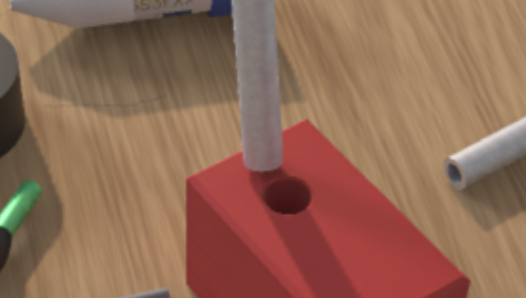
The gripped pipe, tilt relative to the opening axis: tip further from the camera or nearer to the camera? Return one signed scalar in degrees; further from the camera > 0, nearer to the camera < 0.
-16

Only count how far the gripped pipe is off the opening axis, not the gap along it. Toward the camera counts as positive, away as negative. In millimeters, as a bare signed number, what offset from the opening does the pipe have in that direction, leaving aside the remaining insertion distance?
-7.7

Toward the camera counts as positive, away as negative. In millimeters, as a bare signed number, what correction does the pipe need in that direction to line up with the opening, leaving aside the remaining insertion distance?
7.7

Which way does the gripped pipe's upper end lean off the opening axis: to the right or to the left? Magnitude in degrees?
6° left

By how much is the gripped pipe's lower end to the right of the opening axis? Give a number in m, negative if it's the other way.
-0.0059

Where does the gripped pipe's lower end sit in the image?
(263, 161)

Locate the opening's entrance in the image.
(287, 195)

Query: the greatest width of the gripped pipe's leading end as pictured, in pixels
39

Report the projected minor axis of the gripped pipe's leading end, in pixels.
20

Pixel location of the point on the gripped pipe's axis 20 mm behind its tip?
(258, 80)

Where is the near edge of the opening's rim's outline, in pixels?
(286, 213)

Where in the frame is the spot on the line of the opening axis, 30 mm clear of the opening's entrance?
(295, 97)

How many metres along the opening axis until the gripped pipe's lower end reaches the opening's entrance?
0.0024 m

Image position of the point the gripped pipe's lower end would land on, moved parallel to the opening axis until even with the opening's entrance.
(263, 168)

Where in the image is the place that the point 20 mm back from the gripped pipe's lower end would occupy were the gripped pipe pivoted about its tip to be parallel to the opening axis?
(267, 96)
